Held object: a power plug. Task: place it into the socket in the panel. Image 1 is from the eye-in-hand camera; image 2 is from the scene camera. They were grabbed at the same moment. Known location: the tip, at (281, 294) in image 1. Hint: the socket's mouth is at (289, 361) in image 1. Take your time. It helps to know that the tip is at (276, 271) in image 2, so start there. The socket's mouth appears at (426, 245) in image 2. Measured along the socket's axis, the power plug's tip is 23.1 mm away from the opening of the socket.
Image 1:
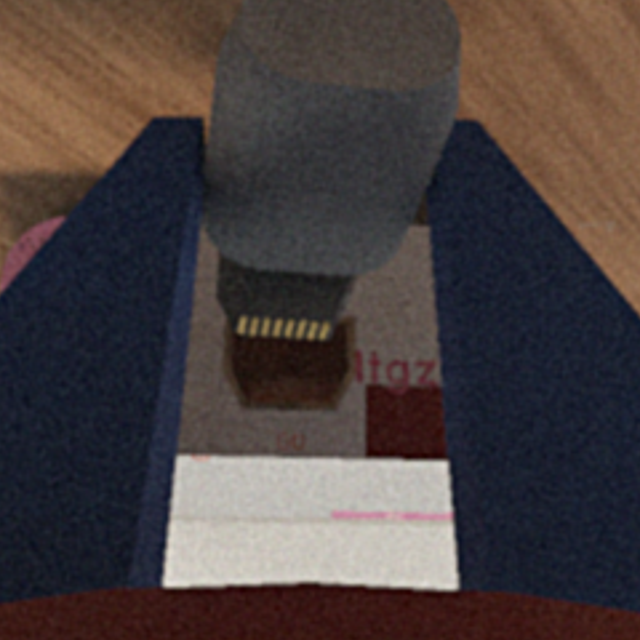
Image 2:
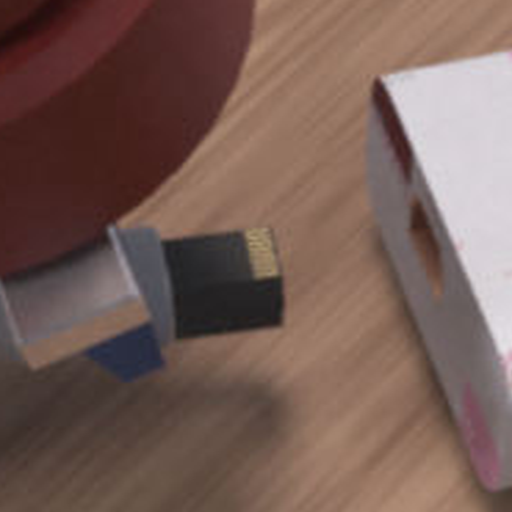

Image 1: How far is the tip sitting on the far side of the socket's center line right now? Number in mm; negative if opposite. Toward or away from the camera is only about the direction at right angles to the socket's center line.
-2.8
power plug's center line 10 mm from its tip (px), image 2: (207, 280)
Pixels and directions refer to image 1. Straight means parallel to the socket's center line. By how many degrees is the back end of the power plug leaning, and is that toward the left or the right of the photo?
6°, toward the right.
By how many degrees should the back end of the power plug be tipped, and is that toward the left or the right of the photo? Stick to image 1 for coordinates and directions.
6°, toward the left.
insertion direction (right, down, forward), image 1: [-0.04, 0.56, 0.83]
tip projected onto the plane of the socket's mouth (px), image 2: (430, 239)
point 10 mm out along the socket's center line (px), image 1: (291, 325)
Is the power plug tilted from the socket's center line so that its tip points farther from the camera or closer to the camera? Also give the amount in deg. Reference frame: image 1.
1° closer
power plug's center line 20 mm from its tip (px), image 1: (309, 188)
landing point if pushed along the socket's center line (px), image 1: (278, 383)
